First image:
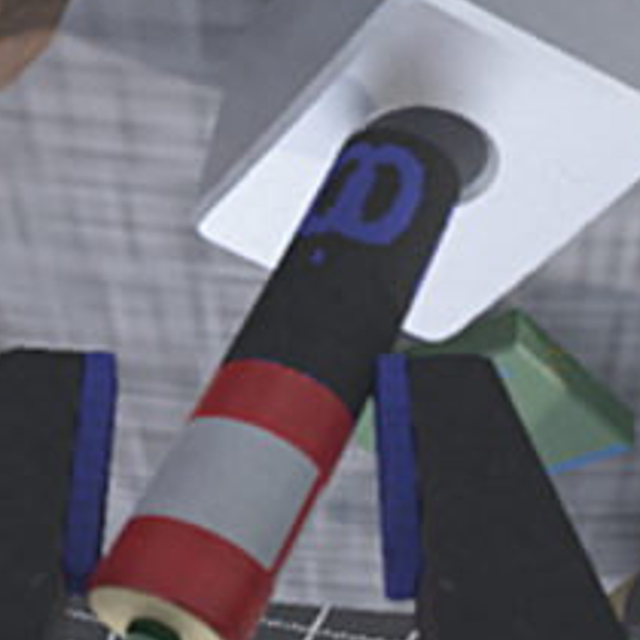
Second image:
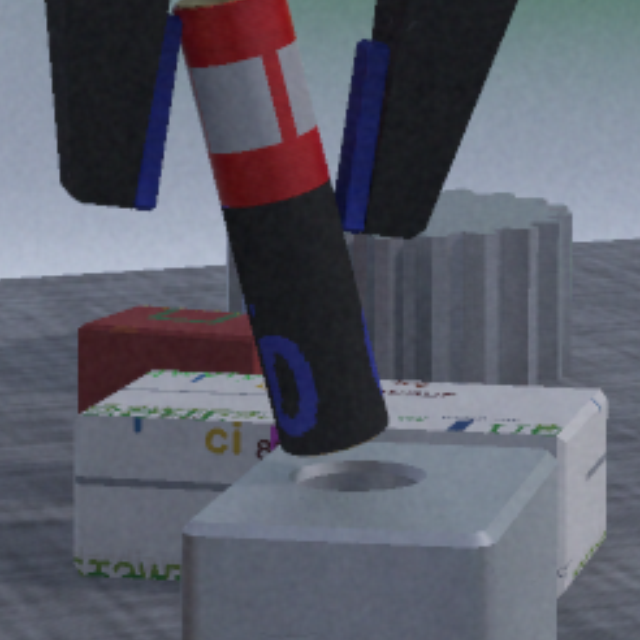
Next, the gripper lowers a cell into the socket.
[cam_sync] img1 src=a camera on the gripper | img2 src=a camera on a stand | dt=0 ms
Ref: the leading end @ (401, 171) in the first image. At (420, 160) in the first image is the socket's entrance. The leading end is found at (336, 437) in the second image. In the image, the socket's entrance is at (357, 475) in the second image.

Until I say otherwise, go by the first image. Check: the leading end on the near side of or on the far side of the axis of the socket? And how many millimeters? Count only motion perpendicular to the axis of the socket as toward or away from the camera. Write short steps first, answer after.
The first image: leading end at (401, 171), socket at (420, 160)
The second image: leading end at (336, 437), socket at (357, 475)
Let g be the gap along the axis, d the offset away from the first image's camera, and s the offset to the right in the first image
s ≈ -1.5 mm
In the first image it looks 1.0 mm out along the axis: 0.72 g + 0.69 d + 0.01 s = 1.0
In the second image it looks 3.6 mm out along the axis: 0.98 g - 0.21 d + 0.06 s = 3.6
Solving: g = 3.3 mm, d = -2.0 mm
Answer: Near side, 2.0 mm

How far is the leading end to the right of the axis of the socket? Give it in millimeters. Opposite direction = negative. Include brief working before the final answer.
Leading end at (401, 171), socket at (420, 160)
Gap along the axis ≈ 3.3 mm
Pushed straight in, it lands at (404, 142)
Its miss has a component of 18.1 px left
Scale that way ≈ 12.14 px/mm
Offset = 18.1 / 12.14 = 1.5 mm
Answer: -1.5
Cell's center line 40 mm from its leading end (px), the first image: (186, 580)
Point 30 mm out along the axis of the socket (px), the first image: (386, 462)
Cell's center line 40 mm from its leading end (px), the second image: (236, 33)
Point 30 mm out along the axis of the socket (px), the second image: (358, 160)
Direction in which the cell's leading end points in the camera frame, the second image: [0.21, 0.96, 0.20]
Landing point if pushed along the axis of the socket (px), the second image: (336, 472)

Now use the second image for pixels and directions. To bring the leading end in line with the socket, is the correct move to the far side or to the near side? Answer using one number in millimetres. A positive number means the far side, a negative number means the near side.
-1.6

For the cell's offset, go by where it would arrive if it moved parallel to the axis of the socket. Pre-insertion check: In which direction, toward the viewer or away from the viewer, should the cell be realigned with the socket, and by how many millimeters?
Toward the viewer, 1.6 mm
